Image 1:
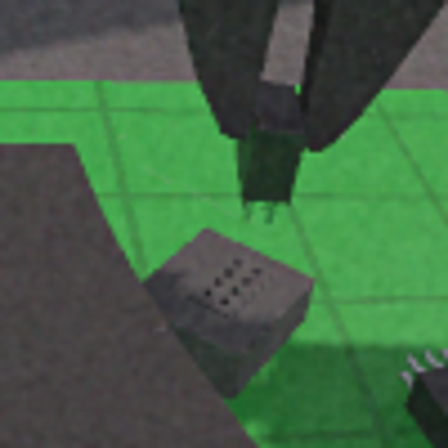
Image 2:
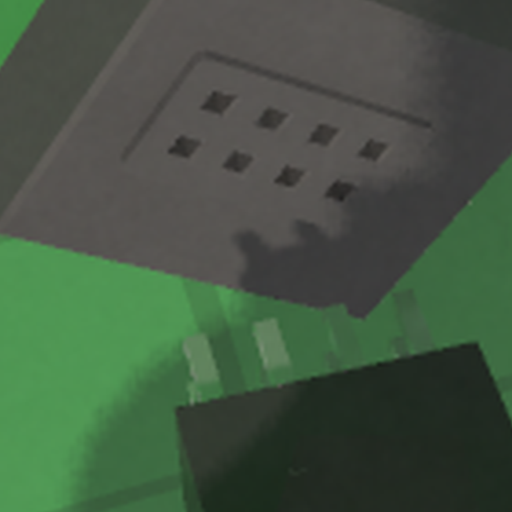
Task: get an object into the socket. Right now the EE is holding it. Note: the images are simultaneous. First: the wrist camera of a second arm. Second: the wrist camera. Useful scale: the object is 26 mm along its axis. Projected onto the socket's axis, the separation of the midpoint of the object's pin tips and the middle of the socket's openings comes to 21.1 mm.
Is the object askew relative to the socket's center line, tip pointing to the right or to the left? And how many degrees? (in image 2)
left, 1 degree
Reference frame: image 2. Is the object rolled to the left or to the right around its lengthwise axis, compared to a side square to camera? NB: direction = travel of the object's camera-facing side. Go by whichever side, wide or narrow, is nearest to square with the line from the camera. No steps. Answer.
right
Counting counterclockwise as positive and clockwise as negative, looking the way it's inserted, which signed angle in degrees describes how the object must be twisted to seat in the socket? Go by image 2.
-34°
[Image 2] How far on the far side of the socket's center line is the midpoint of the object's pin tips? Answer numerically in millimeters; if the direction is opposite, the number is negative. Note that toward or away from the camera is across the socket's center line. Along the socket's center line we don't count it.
-3
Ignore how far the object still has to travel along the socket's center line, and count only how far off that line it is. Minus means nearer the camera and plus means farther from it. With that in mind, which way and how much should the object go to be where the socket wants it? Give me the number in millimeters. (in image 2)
+3 mm
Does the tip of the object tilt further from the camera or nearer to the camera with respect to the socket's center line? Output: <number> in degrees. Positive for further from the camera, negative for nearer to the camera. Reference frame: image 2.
+2
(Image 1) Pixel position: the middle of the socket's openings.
(231, 281)
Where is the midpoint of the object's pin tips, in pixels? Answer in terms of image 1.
(254, 201)
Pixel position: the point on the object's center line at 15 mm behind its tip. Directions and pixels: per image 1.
(267, 148)
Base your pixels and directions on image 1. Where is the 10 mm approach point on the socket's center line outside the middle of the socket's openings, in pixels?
(238, 248)
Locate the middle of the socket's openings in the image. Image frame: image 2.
(281, 151)
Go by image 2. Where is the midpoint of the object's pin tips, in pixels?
(300, 342)
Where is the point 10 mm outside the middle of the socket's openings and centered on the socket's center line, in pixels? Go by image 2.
(311, 242)
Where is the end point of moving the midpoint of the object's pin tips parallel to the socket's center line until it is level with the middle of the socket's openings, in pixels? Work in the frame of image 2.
(236, 138)
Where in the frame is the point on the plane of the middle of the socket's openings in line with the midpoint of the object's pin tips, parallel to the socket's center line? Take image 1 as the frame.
(240, 273)
